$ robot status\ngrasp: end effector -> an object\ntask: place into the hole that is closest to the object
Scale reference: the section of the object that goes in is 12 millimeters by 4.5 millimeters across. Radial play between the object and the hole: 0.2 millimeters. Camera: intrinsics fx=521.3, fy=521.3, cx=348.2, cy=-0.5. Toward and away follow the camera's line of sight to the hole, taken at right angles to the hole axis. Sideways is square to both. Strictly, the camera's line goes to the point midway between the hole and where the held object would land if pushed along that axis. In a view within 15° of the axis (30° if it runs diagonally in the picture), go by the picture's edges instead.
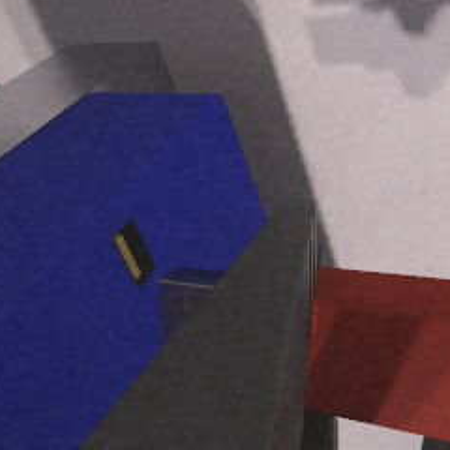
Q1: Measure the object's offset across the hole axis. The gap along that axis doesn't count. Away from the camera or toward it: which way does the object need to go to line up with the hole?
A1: away
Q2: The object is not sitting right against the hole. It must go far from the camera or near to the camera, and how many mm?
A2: Far from the camera, by 4.0 mm.
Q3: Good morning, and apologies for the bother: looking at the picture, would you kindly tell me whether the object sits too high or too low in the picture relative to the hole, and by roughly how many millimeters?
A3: Too low, by 7.1 mm
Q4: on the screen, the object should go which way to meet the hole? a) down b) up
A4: b
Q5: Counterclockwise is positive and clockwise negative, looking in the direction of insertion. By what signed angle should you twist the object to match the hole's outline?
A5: +24°
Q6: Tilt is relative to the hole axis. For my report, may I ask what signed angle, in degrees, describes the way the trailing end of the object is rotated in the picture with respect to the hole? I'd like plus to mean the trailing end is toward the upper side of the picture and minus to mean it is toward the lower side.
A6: +3°
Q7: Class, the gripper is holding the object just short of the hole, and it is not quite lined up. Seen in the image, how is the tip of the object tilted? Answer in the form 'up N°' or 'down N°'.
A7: down 3°
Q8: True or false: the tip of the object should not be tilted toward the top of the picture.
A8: False
